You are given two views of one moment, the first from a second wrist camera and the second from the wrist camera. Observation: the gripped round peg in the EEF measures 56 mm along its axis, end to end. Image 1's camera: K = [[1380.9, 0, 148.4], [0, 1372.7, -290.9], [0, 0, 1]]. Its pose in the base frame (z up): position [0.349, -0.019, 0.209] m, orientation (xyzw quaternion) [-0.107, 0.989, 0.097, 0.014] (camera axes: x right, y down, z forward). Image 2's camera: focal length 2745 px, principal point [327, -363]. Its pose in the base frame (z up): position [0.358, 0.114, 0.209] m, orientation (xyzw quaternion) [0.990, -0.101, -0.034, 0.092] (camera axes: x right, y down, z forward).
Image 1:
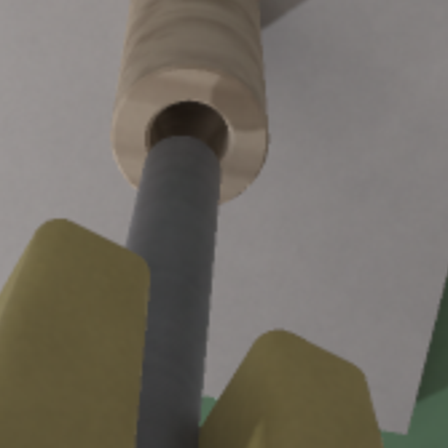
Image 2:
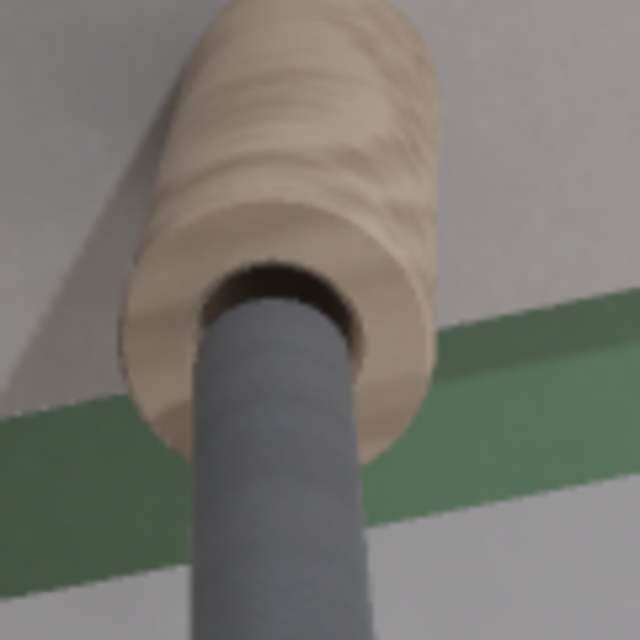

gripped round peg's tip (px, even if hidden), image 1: [182, 170]
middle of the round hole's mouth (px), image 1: [189, 139]
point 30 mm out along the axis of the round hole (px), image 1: [182, 314]
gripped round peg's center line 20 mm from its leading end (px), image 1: [168, 259]
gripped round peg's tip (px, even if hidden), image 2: [271, 361]
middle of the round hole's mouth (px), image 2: [274, 344]
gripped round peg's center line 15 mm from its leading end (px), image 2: [278, 536]
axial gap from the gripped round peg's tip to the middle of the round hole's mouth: 4.5 mm
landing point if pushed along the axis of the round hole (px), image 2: [277, 322]
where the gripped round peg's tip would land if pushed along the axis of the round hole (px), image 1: [183, 148]
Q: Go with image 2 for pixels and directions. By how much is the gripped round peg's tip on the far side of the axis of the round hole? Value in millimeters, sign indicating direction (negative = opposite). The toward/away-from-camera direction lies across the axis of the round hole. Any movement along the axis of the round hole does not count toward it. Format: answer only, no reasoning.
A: -1.2
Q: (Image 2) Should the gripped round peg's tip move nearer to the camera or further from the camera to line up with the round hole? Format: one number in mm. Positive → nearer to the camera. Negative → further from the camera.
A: -1.2
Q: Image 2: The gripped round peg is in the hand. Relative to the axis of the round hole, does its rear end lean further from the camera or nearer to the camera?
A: further
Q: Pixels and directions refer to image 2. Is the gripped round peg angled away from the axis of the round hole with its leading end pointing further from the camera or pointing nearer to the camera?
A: nearer
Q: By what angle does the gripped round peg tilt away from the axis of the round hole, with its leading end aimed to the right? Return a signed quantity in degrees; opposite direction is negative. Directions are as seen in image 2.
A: -6
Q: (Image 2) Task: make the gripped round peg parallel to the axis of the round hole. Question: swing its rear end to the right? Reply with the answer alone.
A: no
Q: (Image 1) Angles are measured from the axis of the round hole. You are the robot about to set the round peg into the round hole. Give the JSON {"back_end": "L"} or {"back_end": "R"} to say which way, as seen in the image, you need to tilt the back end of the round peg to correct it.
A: {"back_end": "R"}
